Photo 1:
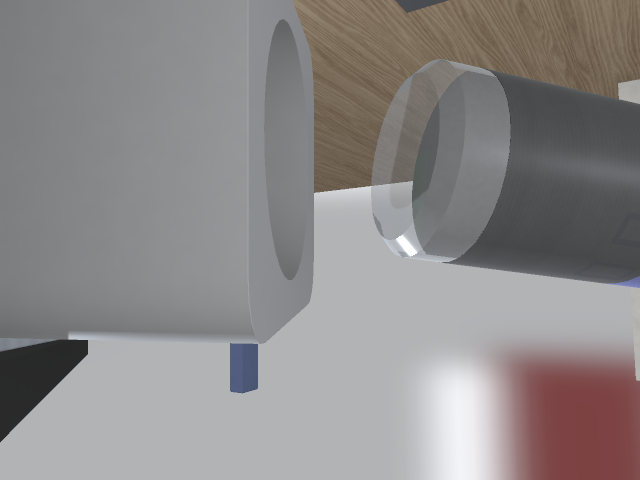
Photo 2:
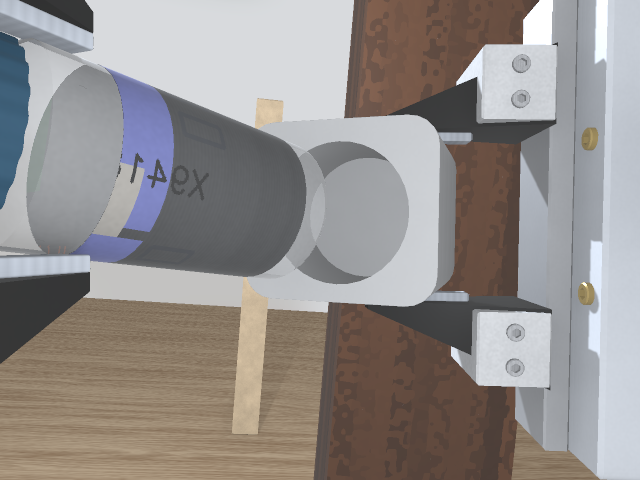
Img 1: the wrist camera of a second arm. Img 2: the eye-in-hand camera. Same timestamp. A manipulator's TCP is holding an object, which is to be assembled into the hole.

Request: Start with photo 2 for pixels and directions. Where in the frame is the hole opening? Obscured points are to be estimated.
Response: (337, 212)

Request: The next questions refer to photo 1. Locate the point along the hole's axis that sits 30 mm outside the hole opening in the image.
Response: (555, 149)

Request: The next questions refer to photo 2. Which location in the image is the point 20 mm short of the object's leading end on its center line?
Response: (194, 190)

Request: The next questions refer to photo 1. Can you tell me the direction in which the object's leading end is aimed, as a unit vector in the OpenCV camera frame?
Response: [-0.96, -0.13, -0.24]

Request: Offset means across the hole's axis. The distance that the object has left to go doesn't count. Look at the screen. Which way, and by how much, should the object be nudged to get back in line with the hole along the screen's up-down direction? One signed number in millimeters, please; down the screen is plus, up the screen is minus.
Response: -0.6 mm

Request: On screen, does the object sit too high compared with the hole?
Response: No

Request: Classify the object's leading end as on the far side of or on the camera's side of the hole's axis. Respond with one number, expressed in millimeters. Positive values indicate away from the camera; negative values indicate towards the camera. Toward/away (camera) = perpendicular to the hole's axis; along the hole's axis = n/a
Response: 7.2

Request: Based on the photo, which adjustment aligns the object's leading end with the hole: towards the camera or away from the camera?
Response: towards

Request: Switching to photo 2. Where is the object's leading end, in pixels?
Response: (280, 212)

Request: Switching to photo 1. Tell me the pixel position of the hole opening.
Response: (291, 154)

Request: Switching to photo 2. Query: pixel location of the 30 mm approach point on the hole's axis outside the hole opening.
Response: (280, 203)

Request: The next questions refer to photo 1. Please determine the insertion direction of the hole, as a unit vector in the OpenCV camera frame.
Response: [-0.99, 0.00, 0.11]

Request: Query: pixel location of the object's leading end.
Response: (400, 157)

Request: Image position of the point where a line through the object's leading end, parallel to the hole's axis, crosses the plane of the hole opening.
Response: (300, 159)

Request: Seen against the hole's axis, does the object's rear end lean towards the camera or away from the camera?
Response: away

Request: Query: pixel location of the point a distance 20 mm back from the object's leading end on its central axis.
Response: (534, 181)

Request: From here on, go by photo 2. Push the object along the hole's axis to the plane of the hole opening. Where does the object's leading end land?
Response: (305, 215)

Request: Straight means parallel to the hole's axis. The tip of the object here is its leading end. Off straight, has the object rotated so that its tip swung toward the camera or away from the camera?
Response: Toward the camera

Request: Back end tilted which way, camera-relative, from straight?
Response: Away from the camera.
